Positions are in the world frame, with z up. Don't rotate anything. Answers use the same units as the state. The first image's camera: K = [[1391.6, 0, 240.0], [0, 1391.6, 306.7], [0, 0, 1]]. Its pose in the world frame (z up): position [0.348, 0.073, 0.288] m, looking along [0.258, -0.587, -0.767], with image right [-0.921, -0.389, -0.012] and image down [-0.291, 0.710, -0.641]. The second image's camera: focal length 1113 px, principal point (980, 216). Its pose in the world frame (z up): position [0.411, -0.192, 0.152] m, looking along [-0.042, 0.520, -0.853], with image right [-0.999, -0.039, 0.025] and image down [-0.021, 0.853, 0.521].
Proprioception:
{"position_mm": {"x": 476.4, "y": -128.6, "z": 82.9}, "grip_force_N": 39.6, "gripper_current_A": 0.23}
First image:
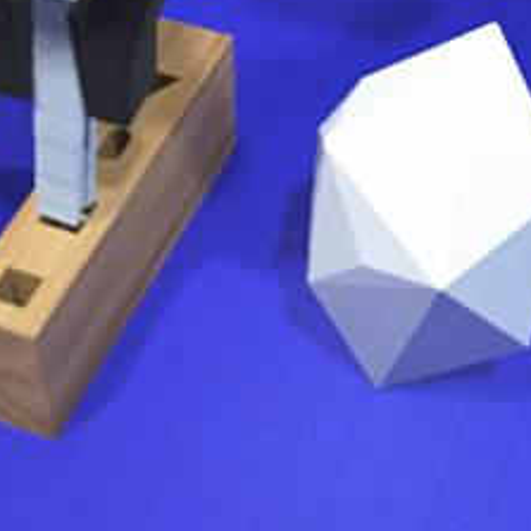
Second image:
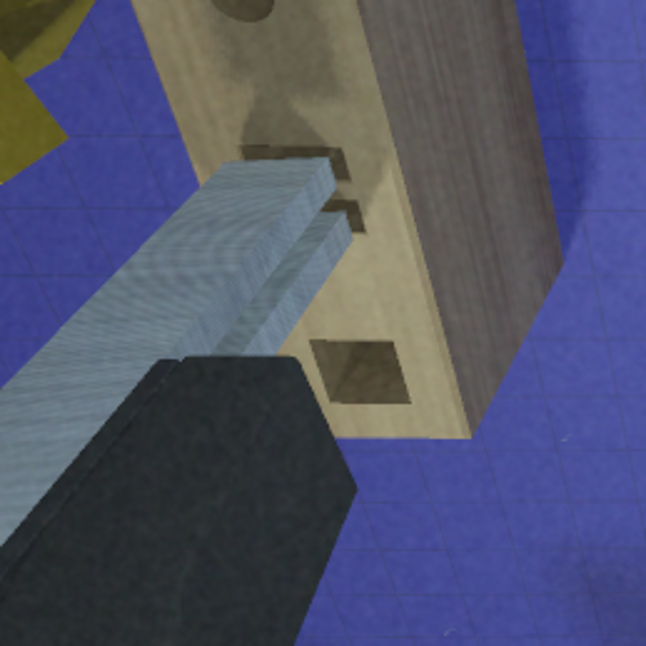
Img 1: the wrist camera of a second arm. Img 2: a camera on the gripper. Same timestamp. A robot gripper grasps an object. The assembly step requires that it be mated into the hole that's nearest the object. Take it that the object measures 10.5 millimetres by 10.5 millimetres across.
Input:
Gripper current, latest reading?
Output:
0.23 A
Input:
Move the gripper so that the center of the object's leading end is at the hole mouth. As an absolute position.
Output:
{"x": 476.2, "y": -128.6, "z": 80.9}
